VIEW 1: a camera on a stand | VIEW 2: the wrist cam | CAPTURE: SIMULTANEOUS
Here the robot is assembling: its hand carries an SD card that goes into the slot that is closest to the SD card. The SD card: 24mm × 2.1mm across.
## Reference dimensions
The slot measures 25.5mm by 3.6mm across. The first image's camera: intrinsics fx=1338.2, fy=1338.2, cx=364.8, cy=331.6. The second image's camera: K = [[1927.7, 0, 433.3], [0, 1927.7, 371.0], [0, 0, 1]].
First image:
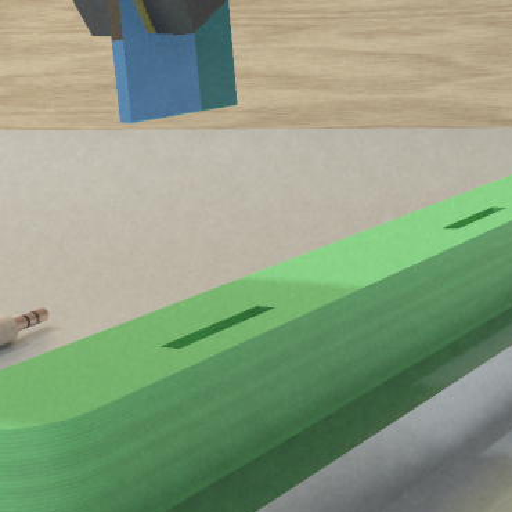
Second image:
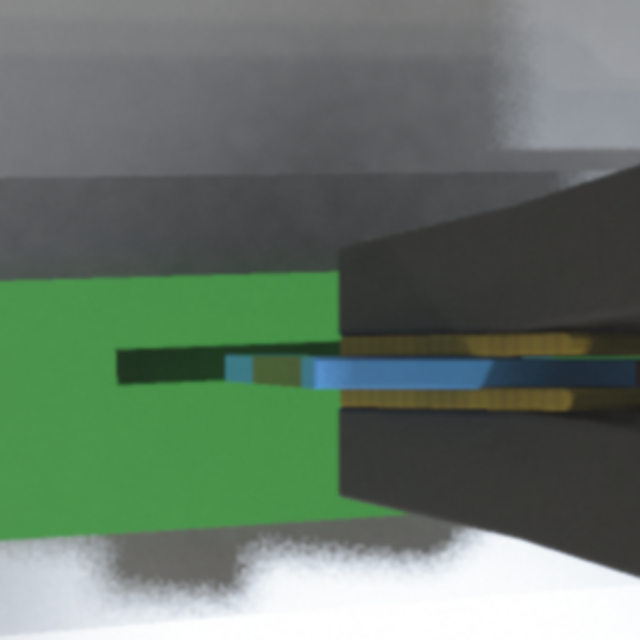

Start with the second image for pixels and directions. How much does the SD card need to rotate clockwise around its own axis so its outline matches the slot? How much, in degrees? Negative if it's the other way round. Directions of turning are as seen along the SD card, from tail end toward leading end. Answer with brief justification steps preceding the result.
Across its leading end, its midline runs from (365, 380) to (365, 356)
Matched to the slot, that would run from (366, 380) to (365, 356)
So it's rolled about 2° clockwise
Final answer: -2
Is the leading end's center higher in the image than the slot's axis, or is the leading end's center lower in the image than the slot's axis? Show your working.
Leading end at (365, 368), slot at (243, 362)
Gap along the axis ≈ 32.7 mm
Pushed straight in, it lands at (282, 369)
Its miss has a component of 6.9 px toward the bottom of the picture
Scale that way ≈ 9.95 px/mm
Offset = 6.9 / 9.95 = 0.7 mm
Final answer: Lower
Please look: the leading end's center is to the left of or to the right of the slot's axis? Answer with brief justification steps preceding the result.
Leading end at (365, 368), slot at (243, 362)
Gap along the axis ≈ 32.7 mm
Pushed straight in, it lands at (282, 369)
Its miss has a component of 38.1 px to the right
Scale that way ≈ 9.78 px/mm
Offset = 38.1 / 9.78 = 3.9 mm
Final answer: Right
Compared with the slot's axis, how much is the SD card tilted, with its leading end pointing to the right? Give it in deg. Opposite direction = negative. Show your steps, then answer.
Leading end at (365, 368)
30 mm back along its center line: (475, 372)
If it were straight, that would be at (477, 367)
The difference has a component of 1.8 px to the left
At about 13.64 px/mm, that's 1.8 / 13.64 = 0.1 mm
Its tail end leans asin(0.1 / 30) = 0° that way
Final answer: 0
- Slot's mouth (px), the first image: (220, 326)
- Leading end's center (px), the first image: (181, 113)
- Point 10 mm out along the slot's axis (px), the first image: (214, 262)
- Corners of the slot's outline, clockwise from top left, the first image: (159, 346), (256, 305), (275, 307), (179, 348)
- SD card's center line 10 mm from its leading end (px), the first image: (175, 43)
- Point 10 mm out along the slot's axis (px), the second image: (264, 361)
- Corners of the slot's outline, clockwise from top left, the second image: (115, 348), (366, 339), (367, 374), (116, 385)
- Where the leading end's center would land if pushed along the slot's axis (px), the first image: (200, 332)
